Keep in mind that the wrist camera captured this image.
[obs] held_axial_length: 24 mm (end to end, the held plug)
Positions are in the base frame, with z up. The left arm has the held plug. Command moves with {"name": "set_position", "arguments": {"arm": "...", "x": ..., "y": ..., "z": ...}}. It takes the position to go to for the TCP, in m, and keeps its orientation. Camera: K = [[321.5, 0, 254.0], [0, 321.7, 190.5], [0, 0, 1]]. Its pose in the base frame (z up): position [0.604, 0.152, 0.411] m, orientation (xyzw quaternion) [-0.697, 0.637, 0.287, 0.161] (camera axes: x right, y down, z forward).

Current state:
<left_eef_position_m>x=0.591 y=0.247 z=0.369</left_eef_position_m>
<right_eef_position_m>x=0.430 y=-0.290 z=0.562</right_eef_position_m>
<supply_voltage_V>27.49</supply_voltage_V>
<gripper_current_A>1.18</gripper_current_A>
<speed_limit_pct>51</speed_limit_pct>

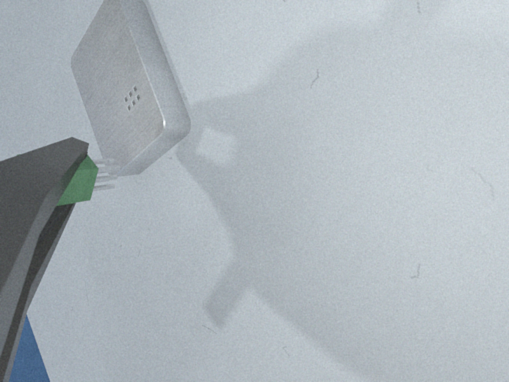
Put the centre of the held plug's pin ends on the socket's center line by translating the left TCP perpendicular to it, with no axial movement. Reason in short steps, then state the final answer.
Now at x=0.591 y=0.247 z=0.369
Move by x=0.024 y=0.016 z=0.000
x: 0.591 + 0.024 = 0.615
y: 0.247 + 0.016 = 0.263
z: 0.369 + 0.000 = 0.369
Final answer: {"name": "set_position", "arguments": {"arm": "left", "x": 0.615, "y": 0.263, "z": 0.369}}
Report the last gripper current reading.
1.18 A
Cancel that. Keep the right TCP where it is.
{"name": "set_position", "arguments": {"arm": "right", "x": 0.430, "y": -0.290, "z": 0.562}}
